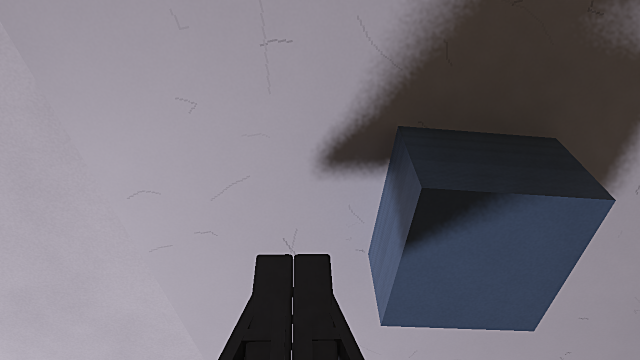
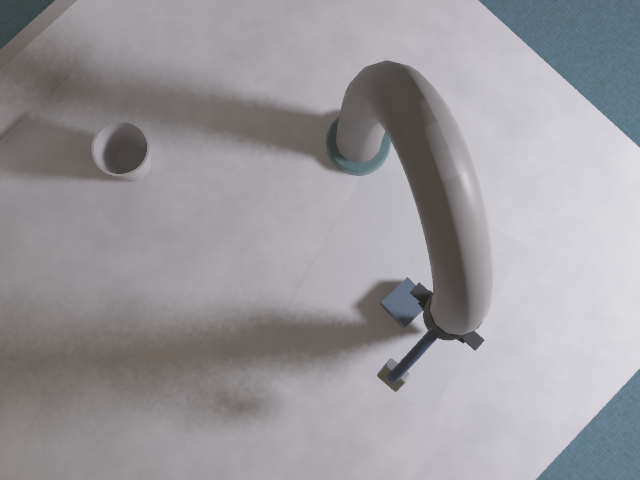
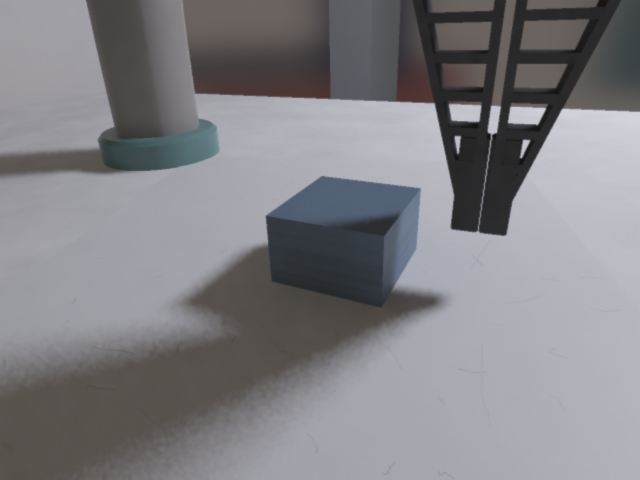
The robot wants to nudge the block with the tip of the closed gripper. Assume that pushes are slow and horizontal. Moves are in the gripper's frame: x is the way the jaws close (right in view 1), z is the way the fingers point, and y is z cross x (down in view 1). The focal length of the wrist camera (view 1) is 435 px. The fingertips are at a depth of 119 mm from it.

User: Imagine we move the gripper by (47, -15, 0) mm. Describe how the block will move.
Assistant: It slides, and turns clockwise by about 20° (seen from above).

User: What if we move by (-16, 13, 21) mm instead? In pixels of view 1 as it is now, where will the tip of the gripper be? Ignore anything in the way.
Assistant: (247, 245)

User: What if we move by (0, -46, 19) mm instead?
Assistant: (292, 76)

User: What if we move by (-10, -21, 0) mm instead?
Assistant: (253, 203)

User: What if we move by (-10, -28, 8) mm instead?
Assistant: (252, 160)

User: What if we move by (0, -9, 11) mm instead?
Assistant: (293, 212)
